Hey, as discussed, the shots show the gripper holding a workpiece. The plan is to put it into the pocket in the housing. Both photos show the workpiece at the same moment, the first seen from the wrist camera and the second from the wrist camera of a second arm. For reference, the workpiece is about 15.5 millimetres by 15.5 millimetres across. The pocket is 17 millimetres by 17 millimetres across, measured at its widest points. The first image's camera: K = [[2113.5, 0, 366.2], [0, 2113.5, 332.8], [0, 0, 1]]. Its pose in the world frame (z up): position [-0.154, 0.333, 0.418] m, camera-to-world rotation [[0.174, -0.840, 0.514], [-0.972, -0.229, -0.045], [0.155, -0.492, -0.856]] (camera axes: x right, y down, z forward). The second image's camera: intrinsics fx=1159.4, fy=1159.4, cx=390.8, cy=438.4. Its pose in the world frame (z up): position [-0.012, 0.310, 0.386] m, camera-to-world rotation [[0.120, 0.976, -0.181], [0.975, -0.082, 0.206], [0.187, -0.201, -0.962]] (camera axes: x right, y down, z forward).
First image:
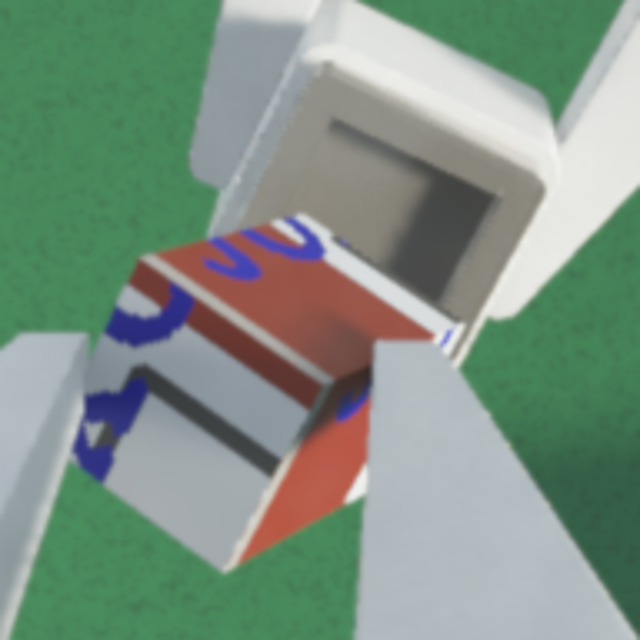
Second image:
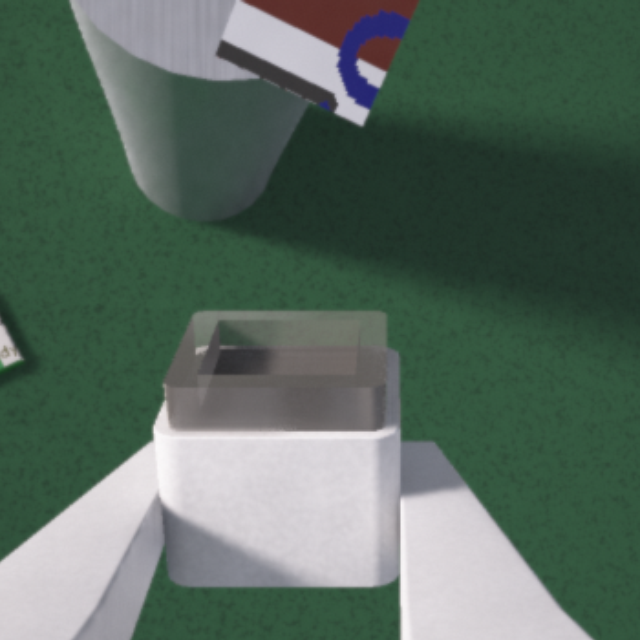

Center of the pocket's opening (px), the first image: [376, 238]
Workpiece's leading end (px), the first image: [339, 351]
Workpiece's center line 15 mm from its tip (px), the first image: [250, 387]
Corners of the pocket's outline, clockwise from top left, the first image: [333, 117], [503, 198], [418, 354], [252, 277]
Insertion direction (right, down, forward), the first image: [0.03, -0.38, 0.93]
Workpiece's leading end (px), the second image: [295, 79]
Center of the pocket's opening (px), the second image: [283, 345]
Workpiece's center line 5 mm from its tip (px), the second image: [315, 32]
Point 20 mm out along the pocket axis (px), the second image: [275, 170]
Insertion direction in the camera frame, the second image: [0.00, 0.90, 0.44]
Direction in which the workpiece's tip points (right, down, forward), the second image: [-0.43, 0.81, 0.40]
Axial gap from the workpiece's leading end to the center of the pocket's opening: 29.5 mm
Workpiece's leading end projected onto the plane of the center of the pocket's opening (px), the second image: [305, 345]
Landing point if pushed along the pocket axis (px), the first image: [352, 226]
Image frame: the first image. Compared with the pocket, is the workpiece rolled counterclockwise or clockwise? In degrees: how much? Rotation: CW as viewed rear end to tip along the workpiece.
0°
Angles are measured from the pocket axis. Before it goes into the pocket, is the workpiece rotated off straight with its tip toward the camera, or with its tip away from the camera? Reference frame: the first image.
It's rotated with its tip away from the camera.
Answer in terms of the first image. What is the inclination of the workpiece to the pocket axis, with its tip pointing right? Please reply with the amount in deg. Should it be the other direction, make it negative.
23
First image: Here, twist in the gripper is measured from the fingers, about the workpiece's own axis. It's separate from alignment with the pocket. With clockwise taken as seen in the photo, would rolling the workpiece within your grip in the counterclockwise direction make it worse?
No
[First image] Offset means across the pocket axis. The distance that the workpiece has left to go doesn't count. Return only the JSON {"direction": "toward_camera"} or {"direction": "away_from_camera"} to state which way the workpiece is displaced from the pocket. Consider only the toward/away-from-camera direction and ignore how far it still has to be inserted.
{"direction": "toward_camera"}
